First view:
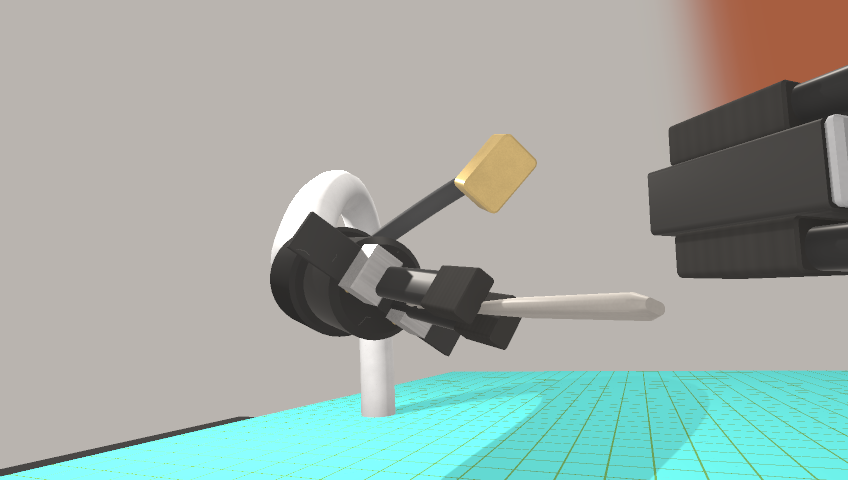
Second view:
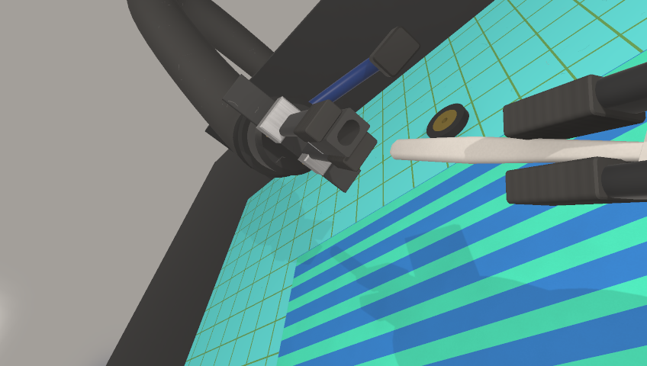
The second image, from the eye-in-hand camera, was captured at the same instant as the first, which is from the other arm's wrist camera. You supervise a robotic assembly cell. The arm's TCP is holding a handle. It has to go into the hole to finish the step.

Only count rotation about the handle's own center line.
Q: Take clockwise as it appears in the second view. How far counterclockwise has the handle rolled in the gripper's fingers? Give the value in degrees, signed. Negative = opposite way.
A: -12
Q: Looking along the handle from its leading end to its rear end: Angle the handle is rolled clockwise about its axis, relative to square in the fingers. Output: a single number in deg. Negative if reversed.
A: -12
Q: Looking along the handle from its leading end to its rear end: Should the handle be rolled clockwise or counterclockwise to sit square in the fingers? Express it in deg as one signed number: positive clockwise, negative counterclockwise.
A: 12
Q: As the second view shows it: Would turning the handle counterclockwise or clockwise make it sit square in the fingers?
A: Counterclockwise
